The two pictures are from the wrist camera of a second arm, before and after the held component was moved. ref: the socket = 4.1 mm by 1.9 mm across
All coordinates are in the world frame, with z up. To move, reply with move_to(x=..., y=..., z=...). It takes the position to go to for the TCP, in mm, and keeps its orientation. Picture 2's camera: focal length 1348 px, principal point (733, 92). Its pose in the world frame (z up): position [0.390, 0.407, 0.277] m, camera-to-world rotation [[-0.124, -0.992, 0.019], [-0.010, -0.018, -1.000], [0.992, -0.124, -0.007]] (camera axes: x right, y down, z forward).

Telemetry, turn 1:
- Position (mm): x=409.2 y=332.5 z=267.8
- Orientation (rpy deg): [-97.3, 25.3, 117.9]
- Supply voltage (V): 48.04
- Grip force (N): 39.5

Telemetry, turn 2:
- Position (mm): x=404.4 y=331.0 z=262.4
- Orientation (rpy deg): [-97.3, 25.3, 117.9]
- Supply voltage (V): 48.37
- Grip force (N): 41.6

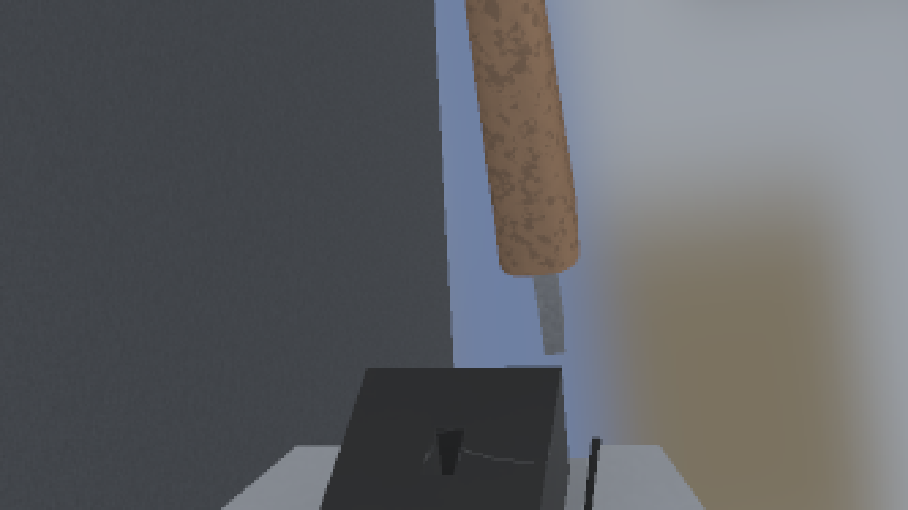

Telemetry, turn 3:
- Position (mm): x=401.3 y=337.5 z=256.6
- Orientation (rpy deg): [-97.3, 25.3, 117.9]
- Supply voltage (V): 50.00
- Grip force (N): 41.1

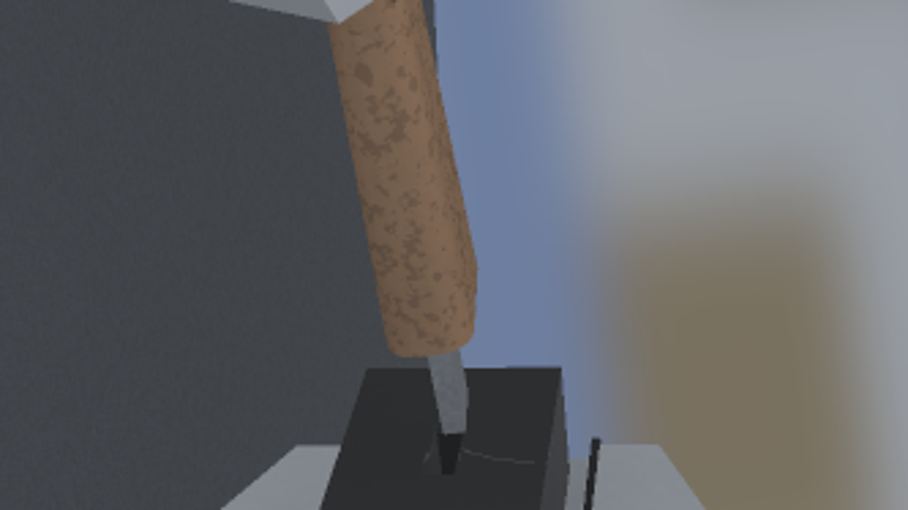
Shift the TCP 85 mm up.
move_to(x=401.3, y=337.5, z=341.6)
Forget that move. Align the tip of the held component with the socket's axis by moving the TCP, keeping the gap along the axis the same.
move_to(x=401.4, y=337.5, z=255.5)
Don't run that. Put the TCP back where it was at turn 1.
move_to(x=409.2, y=332.5, z=267.8)
